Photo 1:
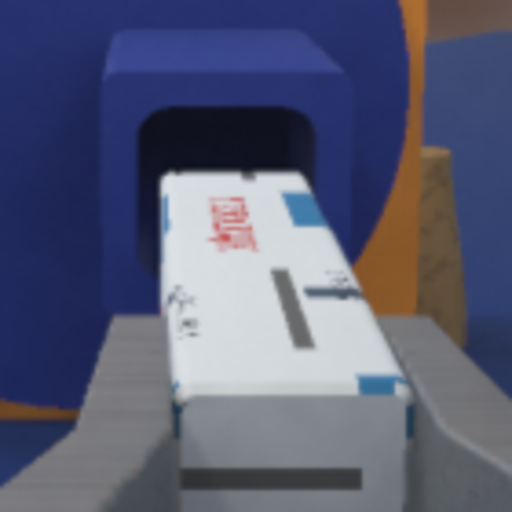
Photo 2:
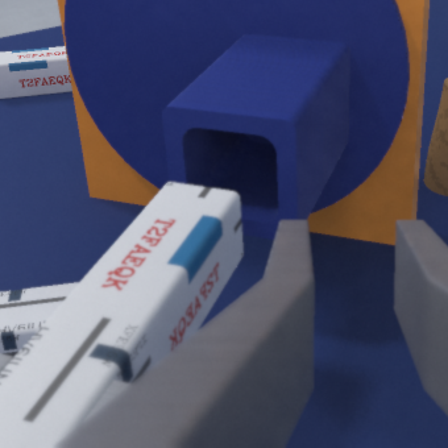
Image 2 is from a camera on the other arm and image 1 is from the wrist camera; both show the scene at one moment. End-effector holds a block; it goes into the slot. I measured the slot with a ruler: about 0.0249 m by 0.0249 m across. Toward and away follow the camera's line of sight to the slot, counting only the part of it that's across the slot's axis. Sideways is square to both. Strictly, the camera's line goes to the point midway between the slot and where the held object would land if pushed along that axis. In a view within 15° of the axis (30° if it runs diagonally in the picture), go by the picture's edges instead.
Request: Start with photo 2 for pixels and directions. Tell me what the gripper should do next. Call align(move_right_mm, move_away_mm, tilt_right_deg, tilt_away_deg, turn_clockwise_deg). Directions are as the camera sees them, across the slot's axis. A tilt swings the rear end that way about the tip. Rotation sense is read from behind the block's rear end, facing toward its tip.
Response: align(-1.5, -2.2, 0, 0, 0)
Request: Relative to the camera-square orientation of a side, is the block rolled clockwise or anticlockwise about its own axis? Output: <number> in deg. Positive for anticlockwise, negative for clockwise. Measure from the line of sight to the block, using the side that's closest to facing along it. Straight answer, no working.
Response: 34
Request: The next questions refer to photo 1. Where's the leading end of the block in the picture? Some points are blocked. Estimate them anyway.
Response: x=232, y=242
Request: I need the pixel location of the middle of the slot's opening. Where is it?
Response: x=226, y=195
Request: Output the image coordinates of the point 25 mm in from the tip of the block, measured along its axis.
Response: x=245, y=297
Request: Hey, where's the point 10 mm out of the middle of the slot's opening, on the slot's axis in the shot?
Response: x=230, y=211
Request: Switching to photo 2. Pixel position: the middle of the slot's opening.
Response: x=230, y=175
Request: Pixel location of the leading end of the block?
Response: x=206, y=218
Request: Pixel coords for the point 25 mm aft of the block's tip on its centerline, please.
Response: x=158, y=283
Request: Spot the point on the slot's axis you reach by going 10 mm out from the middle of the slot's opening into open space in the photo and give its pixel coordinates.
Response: x=215, y=195
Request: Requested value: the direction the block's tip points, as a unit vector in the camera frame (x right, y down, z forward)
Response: [0.30, -0.44, 0.84]
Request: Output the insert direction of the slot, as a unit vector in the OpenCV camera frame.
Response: [0.30, -0.44, 0.85]
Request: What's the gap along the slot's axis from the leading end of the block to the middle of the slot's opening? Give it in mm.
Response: 16.1 mm
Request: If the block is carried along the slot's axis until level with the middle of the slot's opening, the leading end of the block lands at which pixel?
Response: x=231, y=184
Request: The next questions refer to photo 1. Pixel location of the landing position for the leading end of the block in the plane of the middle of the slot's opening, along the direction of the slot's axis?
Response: x=226, y=214
